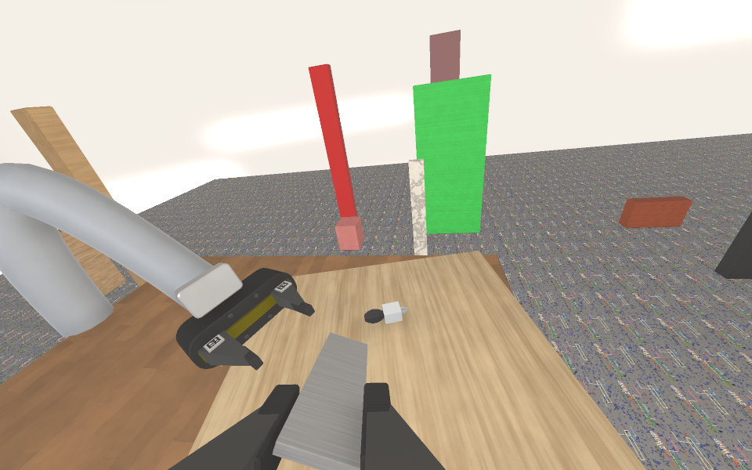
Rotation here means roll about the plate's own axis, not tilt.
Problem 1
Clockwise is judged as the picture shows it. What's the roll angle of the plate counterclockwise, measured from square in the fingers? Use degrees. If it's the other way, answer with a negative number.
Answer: -18

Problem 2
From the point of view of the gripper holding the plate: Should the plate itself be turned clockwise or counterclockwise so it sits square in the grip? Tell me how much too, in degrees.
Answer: counterclockwise, 18 degrees

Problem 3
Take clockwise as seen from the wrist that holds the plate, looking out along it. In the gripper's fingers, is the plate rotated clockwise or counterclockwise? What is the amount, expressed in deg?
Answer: clockwise, 18 degrees

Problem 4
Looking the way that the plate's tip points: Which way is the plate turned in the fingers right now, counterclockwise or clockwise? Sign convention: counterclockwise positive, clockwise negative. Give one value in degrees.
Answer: -18
